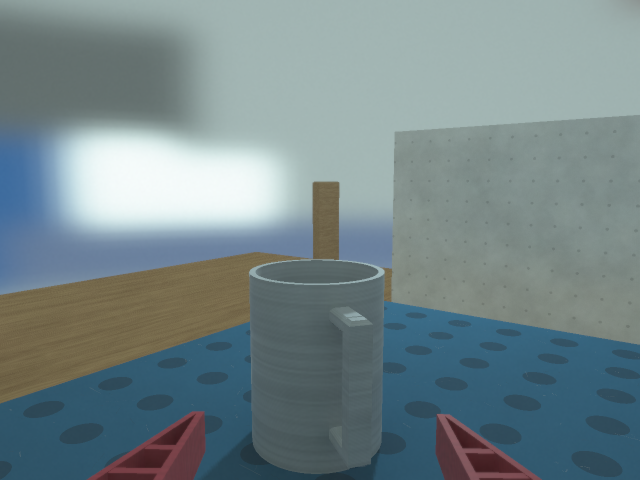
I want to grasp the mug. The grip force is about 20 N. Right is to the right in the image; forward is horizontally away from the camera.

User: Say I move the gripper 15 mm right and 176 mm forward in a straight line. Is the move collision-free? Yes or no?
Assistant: No
